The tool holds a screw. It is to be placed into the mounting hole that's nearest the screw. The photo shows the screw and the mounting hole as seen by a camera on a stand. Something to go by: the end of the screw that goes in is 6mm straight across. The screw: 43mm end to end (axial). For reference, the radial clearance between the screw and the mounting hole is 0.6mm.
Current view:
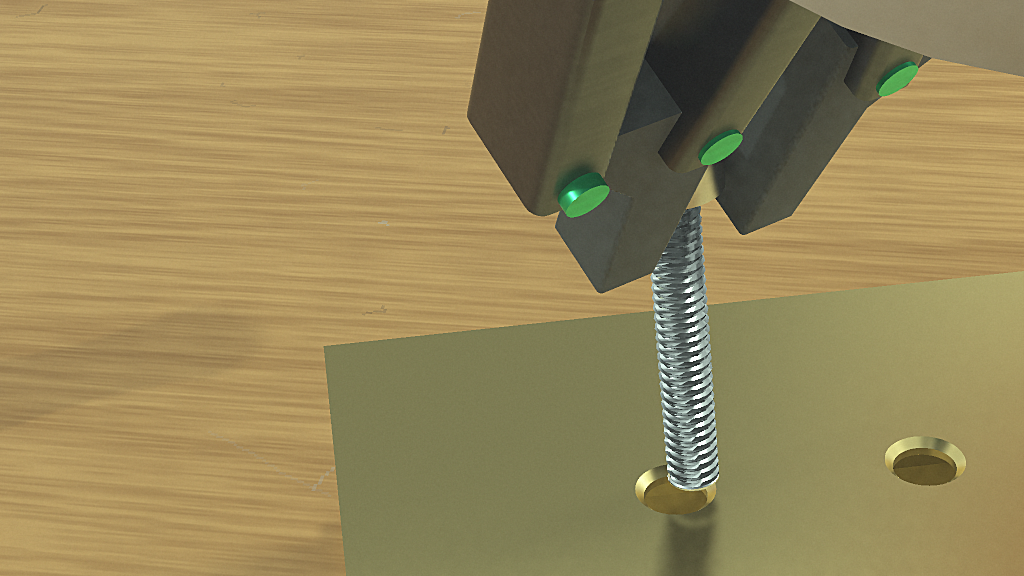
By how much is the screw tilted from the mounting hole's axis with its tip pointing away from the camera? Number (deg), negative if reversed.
-4
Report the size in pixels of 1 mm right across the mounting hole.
8.8
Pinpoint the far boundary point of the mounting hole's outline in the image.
(675, 469)
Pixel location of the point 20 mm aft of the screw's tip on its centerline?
(682, 326)
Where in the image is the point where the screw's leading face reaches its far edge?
(693, 463)
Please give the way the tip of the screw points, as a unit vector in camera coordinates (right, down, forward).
[0.10, 0.87, 0.49]
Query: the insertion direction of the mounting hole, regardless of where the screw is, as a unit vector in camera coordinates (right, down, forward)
[0.04, 0.83, 0.55]
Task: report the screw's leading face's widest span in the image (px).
51 px
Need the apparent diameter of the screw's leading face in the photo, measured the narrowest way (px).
29 px
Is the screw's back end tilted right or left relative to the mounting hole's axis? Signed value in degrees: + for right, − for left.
-4
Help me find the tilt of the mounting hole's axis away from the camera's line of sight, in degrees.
51°
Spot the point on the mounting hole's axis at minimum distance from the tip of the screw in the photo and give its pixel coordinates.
(675, 475)
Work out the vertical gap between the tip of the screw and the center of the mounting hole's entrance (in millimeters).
2.0 mm
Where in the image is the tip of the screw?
(693, 477)
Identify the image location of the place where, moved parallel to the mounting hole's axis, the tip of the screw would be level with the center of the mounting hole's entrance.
(693, 491)
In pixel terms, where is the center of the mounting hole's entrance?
(675, 488)
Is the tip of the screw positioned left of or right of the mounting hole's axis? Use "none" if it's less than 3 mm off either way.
none
